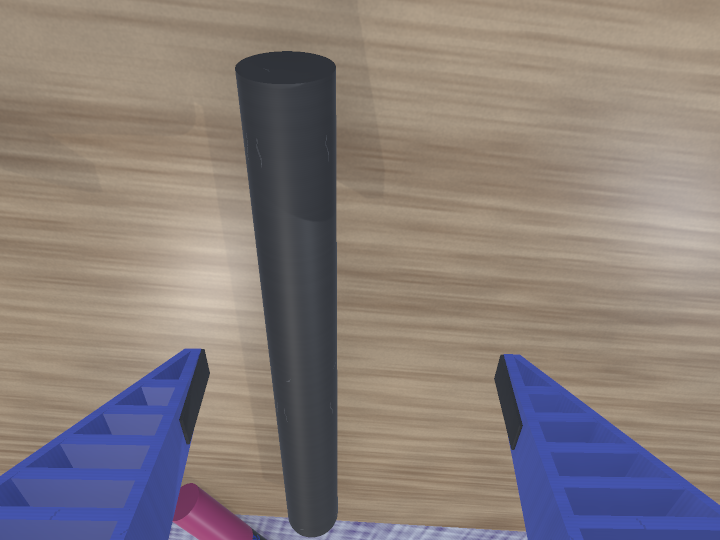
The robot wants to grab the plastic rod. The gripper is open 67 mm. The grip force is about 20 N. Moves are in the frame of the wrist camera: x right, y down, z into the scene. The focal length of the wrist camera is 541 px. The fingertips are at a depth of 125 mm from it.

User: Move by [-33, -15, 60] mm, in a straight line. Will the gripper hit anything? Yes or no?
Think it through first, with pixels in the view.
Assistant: Path of the gripper's tip: [352, 363] to [257, 290]
Height above the table: 40 mm to -16 mm
After 51 mm, a finger hits the table at [385, 298].
Answer: Yes
